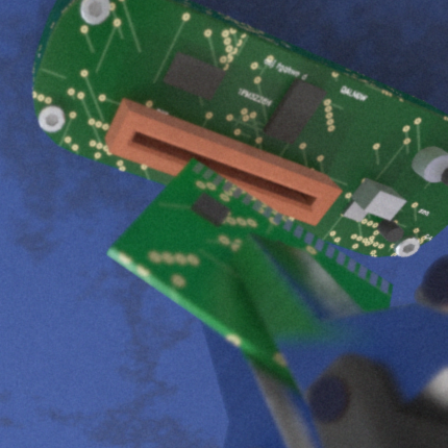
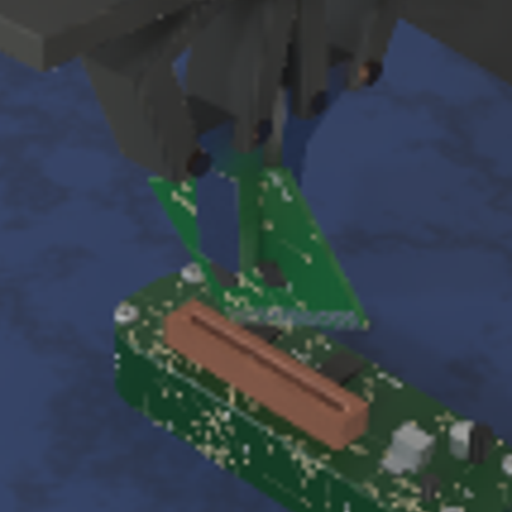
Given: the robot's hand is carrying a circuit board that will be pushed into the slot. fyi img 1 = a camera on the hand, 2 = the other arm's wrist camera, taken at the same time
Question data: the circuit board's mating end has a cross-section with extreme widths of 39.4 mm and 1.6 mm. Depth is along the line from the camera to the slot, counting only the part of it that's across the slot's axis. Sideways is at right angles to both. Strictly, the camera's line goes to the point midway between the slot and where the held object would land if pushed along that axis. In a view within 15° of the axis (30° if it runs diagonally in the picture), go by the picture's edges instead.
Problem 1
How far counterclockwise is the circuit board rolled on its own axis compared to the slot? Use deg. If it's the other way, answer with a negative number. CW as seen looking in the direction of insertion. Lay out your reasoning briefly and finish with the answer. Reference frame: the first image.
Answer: Across its leading end, its midline runs from (191,161) to (389,286)
Matched to the slot, that would run from (190,162) to (390,285)
So it's rolled about 1° clockwise
Final answer: -1
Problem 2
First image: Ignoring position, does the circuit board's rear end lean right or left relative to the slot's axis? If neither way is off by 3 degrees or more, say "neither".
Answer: Left
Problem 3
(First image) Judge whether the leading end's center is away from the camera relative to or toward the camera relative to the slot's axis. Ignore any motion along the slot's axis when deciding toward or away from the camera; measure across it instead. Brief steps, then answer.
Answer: The first image: leading end at (286,221), slot at (228,172)
The second image: leading end at (297,323), slot at (265,359)
Let g be the gap along the axis, d the offset away from the first image's camera, and s the offset to the right in the first image
s ≈ 3.2 mm
In the first image it looks 12.8 mm out along the axis: 0.52 g + 0.85 d - 0.02 s = 12.8
In the second image it looks 7.2 mm out along the axis: 0.77 g - 0.59 d + 0.25 s = 7.2
Solving: g = 13.6 mm, d = 6.8 mm
Final answer: Away
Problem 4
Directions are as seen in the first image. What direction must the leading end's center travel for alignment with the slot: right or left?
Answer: Left
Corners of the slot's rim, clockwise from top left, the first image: (136,132), (319,199), (312,208), (131,142)
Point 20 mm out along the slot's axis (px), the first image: (264,225)
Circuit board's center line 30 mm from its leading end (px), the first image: (239,317)
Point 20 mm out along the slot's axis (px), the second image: (271,278)
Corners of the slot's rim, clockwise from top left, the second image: (187,316), (194,312), (346,403), (339,409)
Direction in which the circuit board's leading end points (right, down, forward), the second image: [0.45, 0.73, 0.51]
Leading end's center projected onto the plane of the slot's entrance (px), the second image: (292,377)
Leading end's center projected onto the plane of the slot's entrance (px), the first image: (260,186)
